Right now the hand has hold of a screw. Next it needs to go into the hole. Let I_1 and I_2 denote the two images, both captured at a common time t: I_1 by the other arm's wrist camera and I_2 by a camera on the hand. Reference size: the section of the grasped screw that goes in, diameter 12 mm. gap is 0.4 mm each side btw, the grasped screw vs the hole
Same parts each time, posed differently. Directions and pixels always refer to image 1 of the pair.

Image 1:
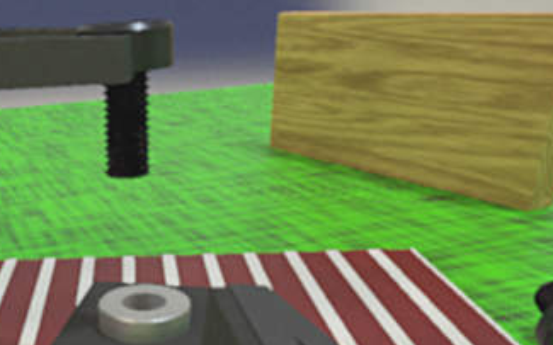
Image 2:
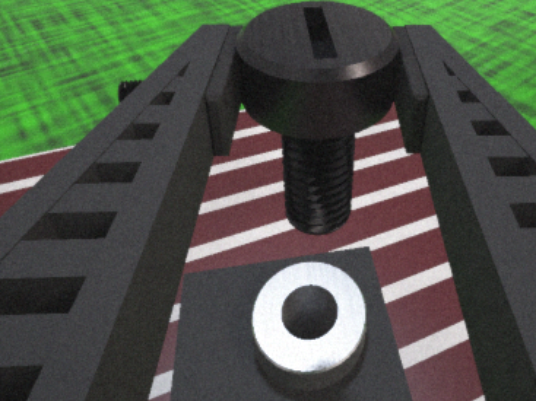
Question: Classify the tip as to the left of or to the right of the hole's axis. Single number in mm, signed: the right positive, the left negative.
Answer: -3.9

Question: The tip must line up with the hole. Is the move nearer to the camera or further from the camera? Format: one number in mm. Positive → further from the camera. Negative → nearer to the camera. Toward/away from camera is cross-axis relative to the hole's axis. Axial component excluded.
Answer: 0.5

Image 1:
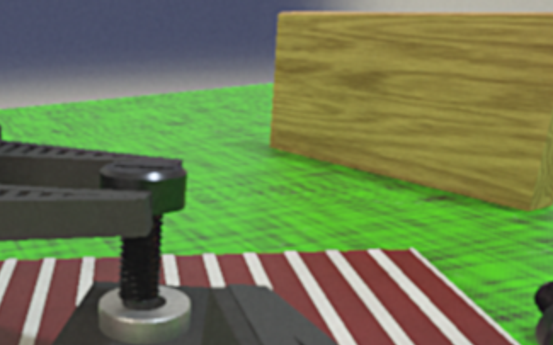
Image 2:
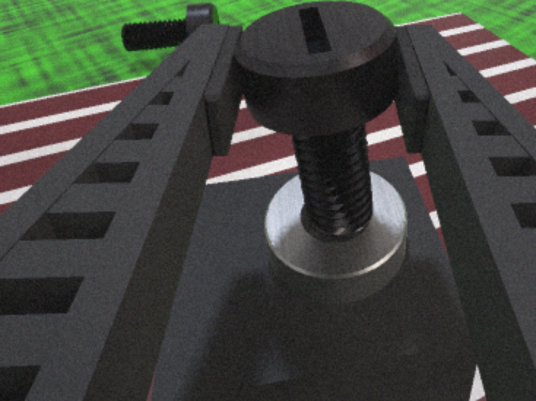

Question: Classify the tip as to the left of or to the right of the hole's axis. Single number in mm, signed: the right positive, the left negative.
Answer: -1.5

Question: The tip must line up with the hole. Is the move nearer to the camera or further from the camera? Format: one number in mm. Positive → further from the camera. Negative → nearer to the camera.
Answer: 0.4

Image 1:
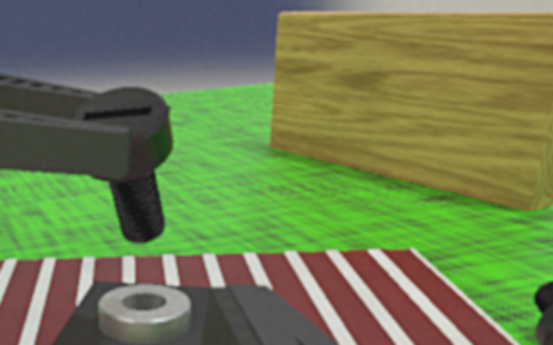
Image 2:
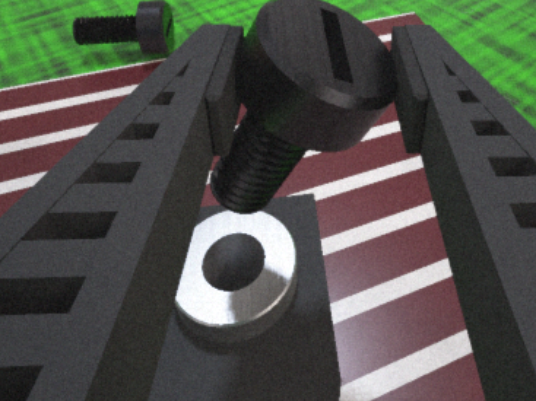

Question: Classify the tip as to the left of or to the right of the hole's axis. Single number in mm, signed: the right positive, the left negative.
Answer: 0.1

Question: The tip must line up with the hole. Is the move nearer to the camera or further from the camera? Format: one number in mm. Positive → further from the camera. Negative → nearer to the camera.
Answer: 3.5

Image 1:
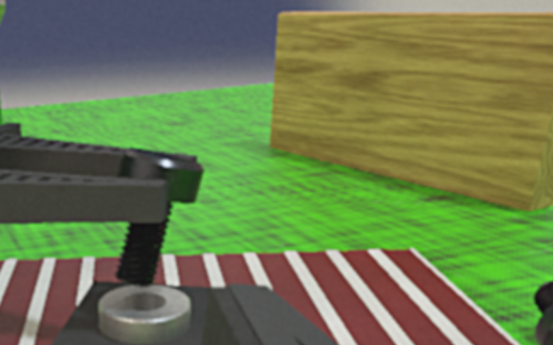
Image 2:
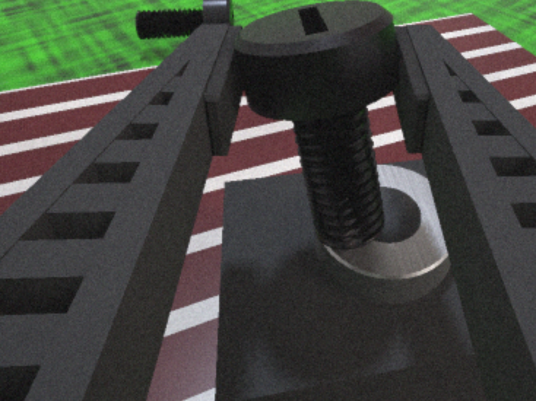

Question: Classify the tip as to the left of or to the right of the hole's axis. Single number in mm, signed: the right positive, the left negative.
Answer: -2.8

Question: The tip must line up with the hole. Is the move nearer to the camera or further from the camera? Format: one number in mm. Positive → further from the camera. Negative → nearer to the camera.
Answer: -8.1

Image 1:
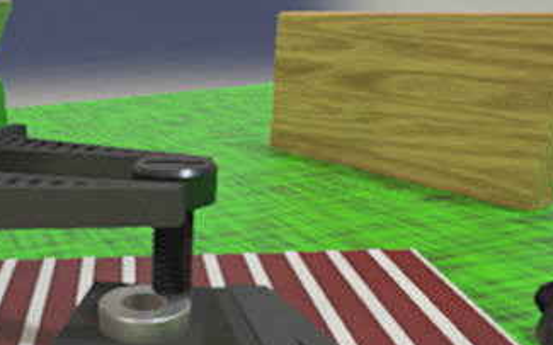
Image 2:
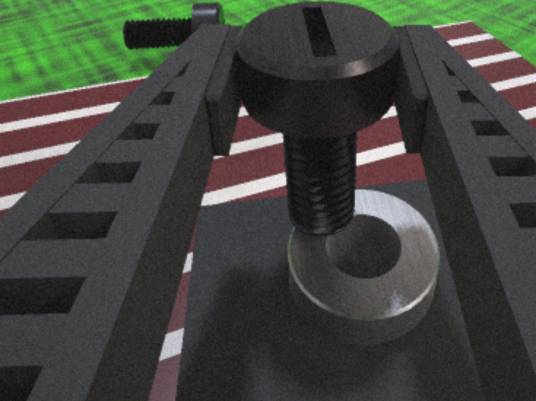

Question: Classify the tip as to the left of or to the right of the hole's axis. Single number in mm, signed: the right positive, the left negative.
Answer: 7.7

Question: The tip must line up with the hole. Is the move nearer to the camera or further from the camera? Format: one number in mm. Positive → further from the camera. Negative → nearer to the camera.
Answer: -5.0
